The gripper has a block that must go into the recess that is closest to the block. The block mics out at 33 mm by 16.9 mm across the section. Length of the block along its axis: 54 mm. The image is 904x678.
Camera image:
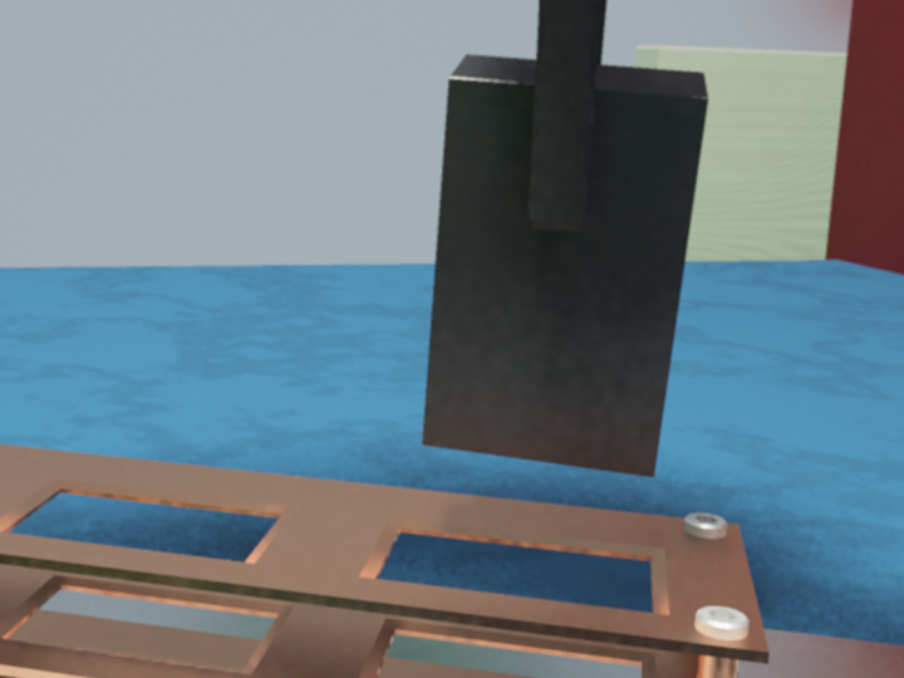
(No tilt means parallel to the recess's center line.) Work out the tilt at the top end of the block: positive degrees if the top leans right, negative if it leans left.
+1.9°
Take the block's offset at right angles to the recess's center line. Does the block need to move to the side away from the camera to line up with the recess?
No
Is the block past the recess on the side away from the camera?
Yes
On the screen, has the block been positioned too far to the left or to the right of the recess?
It has been positioned too far to the right.
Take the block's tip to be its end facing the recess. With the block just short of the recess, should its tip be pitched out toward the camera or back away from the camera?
Out toward the camera
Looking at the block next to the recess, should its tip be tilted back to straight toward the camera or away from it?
Its tip should be tilted back toward the camera.
